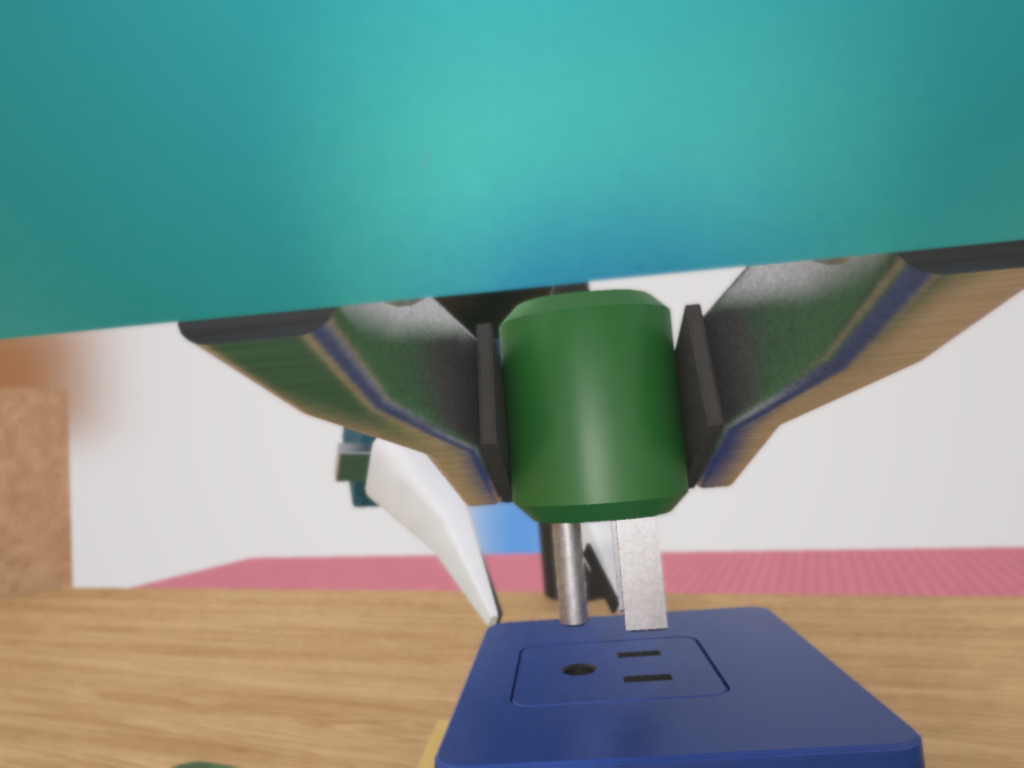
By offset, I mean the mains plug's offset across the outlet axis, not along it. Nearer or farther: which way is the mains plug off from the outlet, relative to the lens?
Nearer
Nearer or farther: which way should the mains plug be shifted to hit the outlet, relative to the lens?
Farther
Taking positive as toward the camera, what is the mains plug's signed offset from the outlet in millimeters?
+6.1 mm
